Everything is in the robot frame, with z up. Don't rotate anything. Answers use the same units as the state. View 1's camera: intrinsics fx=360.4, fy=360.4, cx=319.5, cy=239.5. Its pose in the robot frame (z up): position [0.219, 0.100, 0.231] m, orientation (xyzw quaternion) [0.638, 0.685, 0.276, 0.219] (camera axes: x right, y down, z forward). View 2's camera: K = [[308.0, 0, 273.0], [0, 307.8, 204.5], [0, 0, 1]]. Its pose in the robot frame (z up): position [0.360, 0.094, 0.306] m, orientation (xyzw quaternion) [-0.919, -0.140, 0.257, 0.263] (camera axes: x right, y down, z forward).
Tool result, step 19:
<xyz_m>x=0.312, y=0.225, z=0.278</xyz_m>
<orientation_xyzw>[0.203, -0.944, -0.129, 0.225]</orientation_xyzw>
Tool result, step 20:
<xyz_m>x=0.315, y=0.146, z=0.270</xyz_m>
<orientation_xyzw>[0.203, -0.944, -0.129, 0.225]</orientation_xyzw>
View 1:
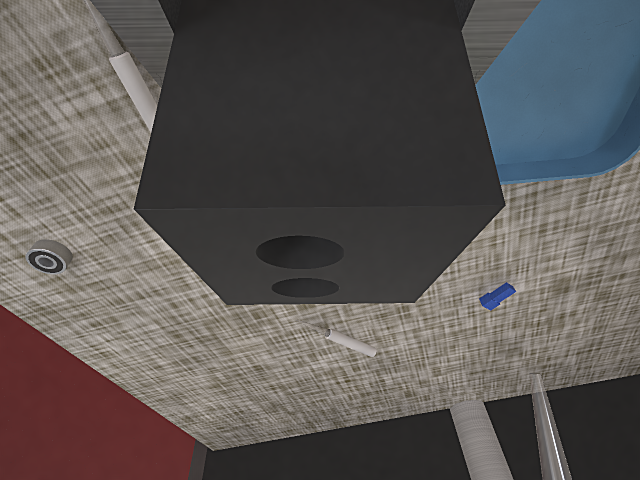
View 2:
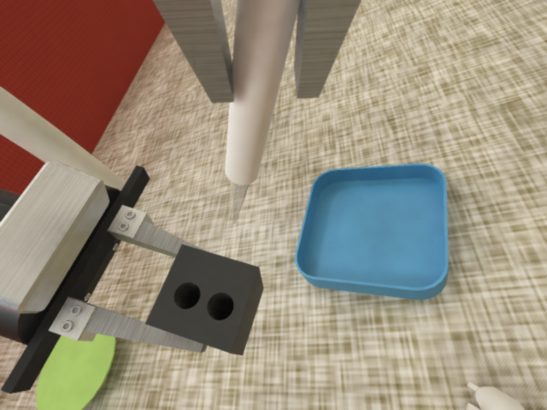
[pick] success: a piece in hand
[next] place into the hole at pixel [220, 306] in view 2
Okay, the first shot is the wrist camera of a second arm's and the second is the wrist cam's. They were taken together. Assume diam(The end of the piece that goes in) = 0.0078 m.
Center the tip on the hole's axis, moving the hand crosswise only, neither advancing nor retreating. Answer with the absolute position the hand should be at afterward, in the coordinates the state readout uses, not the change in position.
x=0.322, y=0.111, z=0.267
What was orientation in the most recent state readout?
[0.203, -0.944, -0.129, 0.225]
